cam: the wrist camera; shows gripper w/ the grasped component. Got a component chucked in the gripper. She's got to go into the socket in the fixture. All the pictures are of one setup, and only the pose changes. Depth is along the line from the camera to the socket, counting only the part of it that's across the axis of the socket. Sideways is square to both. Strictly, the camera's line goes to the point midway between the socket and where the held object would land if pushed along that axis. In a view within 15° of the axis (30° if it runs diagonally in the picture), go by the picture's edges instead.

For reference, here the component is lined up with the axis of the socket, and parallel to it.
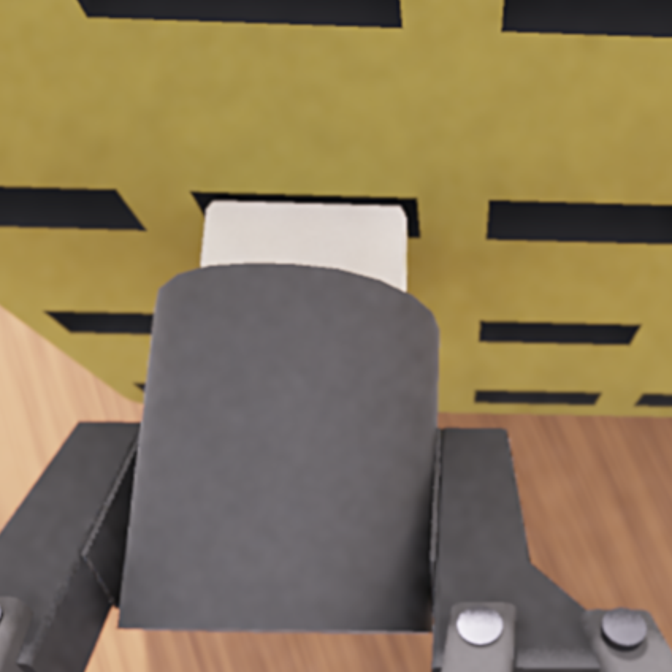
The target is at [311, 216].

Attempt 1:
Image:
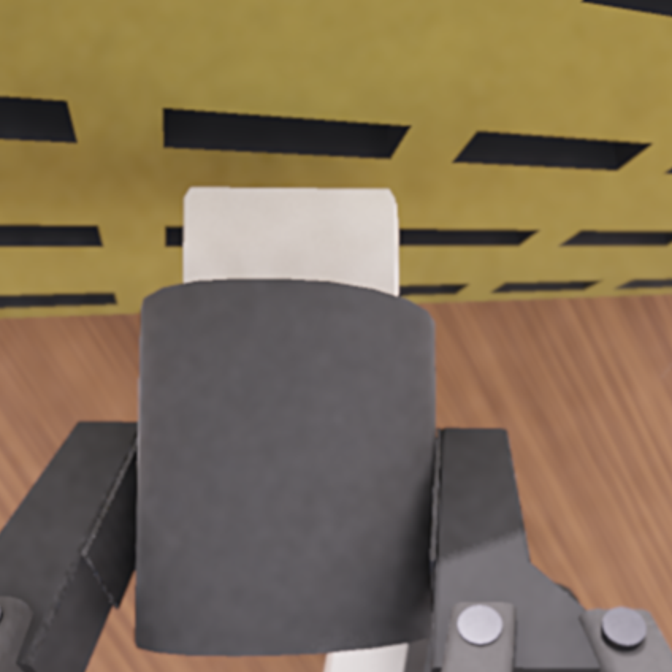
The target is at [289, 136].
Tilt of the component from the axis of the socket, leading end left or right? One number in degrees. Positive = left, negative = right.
-8
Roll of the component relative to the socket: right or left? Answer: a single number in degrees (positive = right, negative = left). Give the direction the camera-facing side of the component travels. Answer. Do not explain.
-21
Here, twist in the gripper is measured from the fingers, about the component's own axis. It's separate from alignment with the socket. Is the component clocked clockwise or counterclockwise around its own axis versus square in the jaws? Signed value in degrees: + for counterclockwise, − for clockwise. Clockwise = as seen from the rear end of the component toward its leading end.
-1
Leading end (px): [295, 199]

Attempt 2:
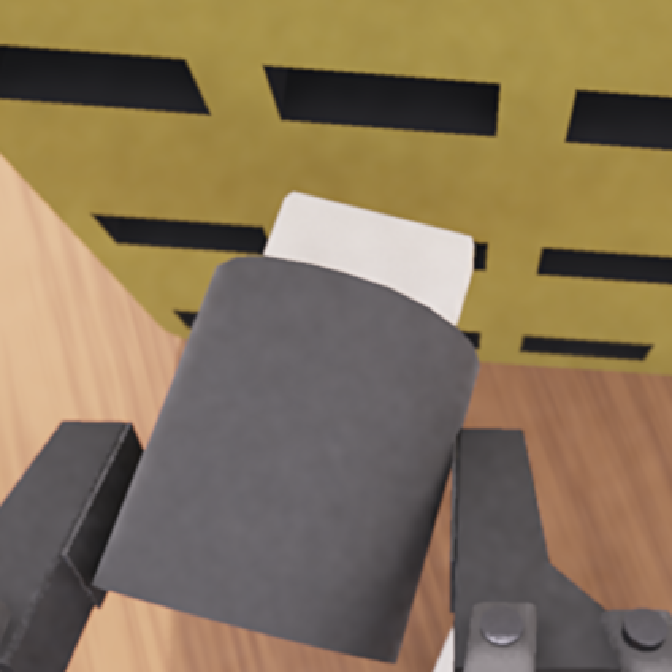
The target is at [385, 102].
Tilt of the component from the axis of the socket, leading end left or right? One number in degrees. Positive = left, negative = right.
-11
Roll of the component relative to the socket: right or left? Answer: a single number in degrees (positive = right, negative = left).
0
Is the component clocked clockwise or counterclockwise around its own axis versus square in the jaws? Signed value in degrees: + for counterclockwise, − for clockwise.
0
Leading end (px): [383, 226]

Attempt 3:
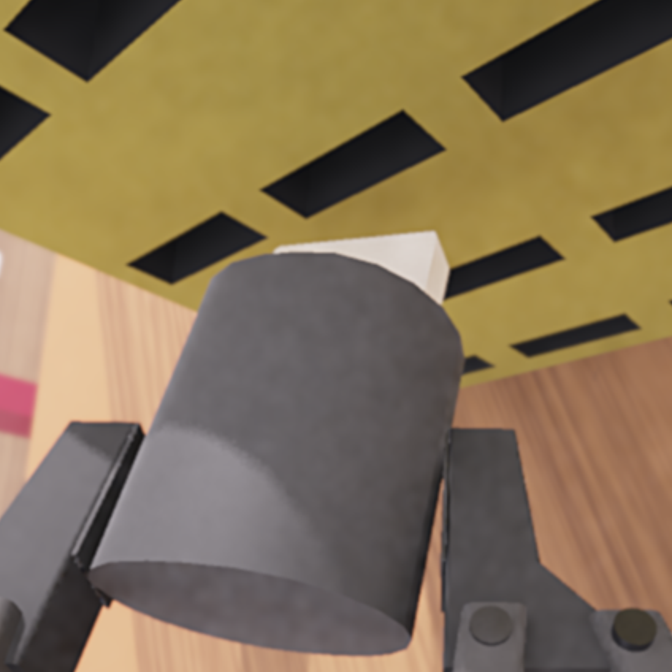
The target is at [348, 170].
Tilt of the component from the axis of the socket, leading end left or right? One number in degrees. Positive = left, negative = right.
-10
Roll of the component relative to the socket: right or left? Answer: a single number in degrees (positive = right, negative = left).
20
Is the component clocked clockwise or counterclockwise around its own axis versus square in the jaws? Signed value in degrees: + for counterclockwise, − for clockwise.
16
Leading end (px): [361, 254]

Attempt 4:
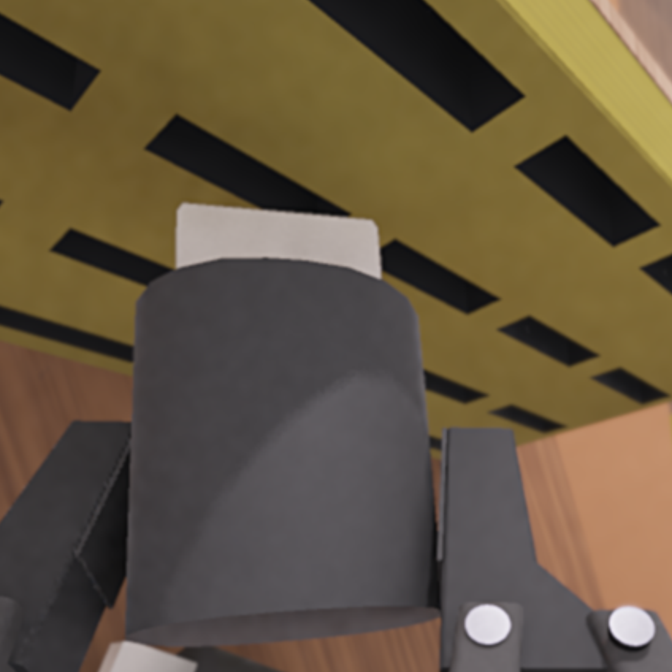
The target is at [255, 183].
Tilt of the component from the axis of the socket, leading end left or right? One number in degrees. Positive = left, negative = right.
3
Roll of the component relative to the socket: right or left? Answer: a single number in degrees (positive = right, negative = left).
-33
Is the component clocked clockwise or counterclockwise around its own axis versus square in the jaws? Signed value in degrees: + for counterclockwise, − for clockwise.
-14
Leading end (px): [280, 225]

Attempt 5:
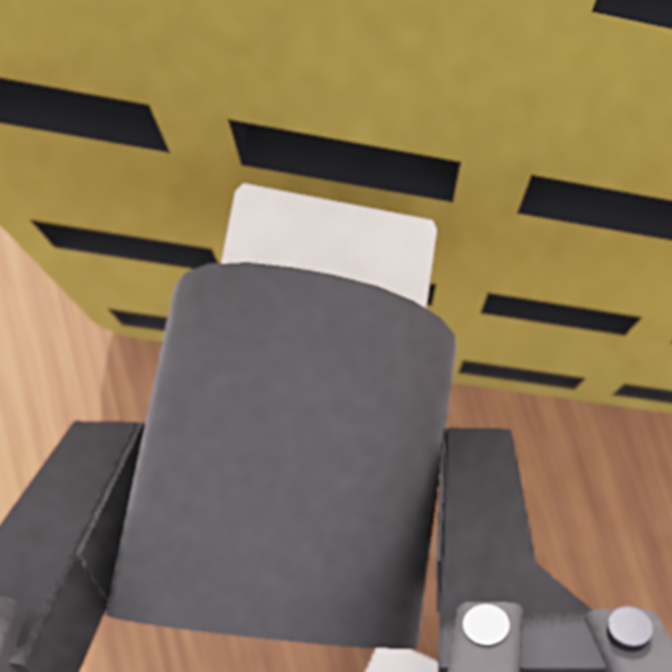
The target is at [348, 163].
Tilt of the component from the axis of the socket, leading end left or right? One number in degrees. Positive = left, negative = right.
-1
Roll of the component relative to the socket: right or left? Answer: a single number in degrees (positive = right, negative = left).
0
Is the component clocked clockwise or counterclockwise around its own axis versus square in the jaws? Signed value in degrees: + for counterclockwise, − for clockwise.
-7
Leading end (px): [340, 214]

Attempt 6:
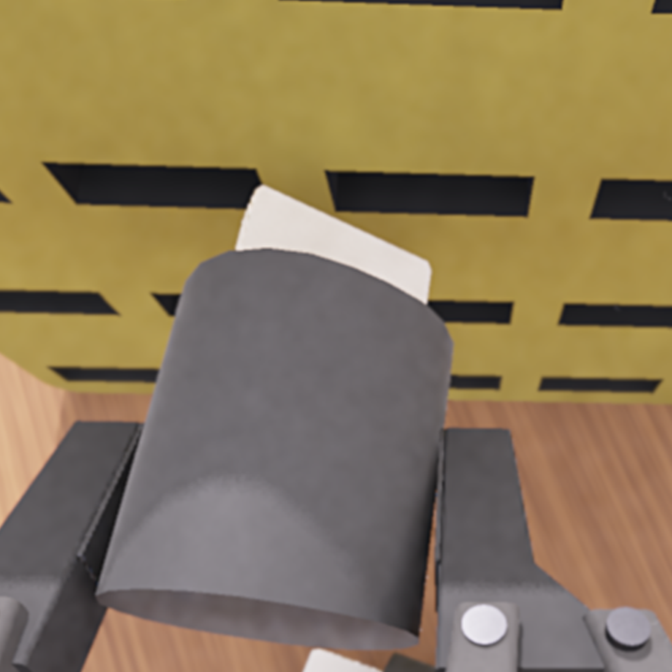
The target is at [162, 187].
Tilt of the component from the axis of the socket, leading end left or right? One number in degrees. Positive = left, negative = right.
-7
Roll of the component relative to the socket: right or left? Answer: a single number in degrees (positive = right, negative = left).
30
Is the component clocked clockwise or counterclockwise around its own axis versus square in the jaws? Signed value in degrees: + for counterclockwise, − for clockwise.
-30
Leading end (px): [342, 236]

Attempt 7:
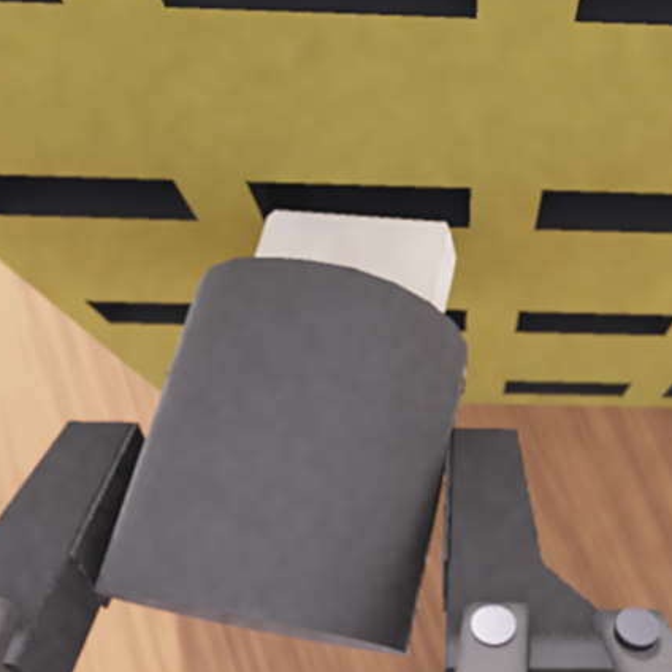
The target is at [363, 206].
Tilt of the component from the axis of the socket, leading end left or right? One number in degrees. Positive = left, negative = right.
-10
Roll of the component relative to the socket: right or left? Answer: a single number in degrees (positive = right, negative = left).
-9
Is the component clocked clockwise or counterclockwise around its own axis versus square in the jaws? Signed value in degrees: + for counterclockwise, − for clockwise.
9
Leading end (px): [364, 230]
